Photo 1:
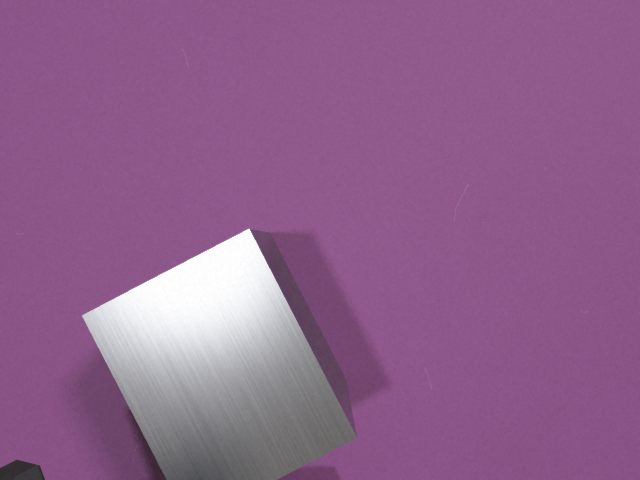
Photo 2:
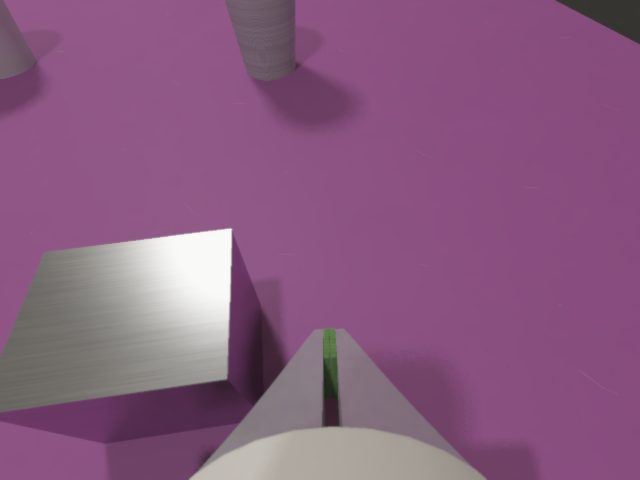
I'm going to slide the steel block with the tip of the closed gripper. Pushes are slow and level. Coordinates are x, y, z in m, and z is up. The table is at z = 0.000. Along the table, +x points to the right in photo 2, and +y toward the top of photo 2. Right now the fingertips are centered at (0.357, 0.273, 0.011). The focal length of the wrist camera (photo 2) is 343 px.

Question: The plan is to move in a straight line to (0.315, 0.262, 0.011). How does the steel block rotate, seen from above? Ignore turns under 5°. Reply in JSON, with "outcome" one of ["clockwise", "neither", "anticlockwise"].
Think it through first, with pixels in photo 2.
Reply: The push goes from (329, 346) to (230, 371).
In photo 2, it goes mostly left.
The center of mass is at (164, 342). Projected to the push's height, it's at (183, 359).
The push's line passes below the center of mass.
Pushing left, below the center of mass, turns it clockwise.
Answer: {"outcome": "clockwise"}
